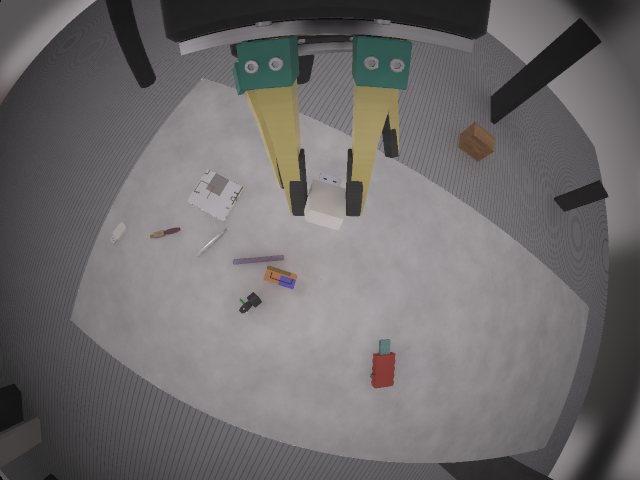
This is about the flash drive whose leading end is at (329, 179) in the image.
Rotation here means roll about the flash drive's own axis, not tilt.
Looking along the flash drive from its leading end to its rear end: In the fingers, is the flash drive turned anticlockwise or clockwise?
anticlockwise

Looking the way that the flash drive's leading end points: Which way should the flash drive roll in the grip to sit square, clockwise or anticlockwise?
anticlockwise

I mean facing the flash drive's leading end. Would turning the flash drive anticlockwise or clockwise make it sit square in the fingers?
clockwise

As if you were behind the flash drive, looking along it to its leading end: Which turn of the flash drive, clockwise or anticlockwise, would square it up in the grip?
anticlockwise
